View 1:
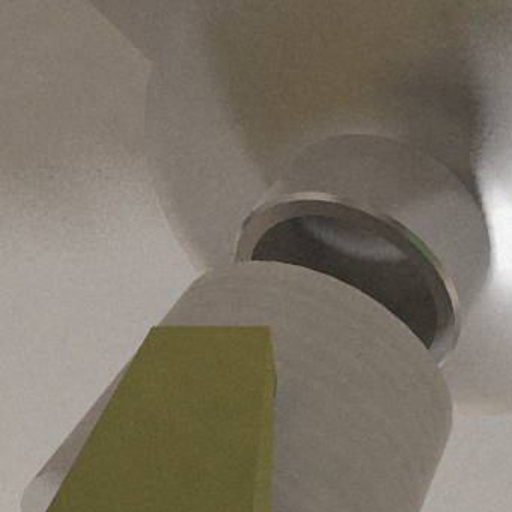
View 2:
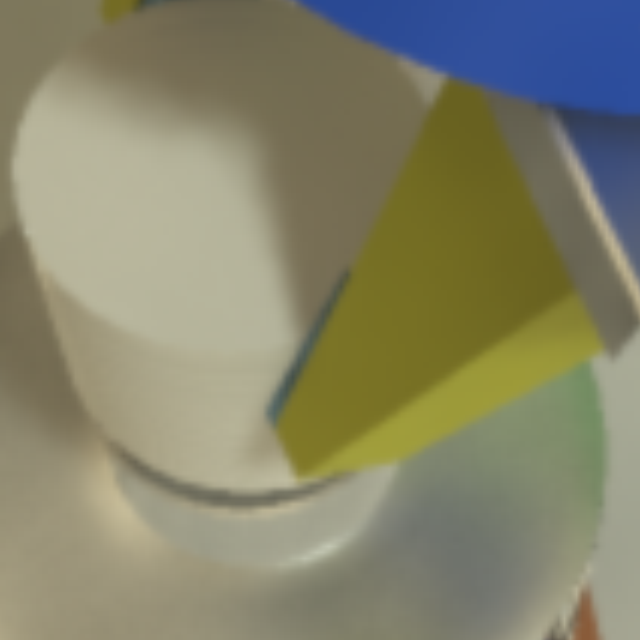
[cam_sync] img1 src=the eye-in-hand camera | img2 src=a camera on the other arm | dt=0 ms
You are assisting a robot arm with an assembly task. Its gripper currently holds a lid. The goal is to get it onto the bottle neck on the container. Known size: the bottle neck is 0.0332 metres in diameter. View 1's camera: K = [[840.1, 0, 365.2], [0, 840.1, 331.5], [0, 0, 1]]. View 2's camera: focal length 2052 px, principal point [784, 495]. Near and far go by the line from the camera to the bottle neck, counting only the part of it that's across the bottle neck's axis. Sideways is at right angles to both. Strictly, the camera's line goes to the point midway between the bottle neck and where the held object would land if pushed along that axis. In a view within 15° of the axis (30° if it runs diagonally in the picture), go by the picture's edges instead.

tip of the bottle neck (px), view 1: [341, 299]
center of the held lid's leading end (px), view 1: [309, 380]
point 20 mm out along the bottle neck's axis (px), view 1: [276, 405]
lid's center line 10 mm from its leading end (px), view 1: [274, 439]
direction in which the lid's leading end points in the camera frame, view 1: [0.36, -0.65, 0.67]
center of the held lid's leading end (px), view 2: [254, 326]
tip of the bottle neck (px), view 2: [246, 375]
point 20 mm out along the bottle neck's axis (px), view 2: [232, 288]
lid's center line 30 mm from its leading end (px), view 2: [233, 171]
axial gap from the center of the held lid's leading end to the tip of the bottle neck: 14 mm
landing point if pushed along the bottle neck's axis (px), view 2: [263, 383]
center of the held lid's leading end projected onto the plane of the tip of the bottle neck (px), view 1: [350, 310]

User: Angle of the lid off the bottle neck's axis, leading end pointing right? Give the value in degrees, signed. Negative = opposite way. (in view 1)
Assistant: 0

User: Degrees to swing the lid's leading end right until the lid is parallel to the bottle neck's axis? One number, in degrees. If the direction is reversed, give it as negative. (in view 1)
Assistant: 0

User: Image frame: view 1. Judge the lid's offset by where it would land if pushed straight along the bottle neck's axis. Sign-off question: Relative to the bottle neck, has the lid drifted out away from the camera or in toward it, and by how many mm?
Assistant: Out away from the camera, 1 mm

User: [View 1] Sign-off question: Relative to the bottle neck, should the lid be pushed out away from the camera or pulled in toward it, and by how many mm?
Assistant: In toward the camera, 1 mm

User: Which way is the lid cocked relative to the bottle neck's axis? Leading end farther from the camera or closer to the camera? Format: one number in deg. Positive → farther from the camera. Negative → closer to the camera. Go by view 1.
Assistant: 1

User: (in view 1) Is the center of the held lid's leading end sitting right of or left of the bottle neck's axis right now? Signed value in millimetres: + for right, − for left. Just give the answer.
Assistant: 2

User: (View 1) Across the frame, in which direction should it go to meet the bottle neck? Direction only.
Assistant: left

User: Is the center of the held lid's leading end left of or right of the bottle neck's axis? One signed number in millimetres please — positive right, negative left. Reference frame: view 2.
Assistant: 2

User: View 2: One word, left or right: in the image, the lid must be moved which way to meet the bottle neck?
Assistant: left
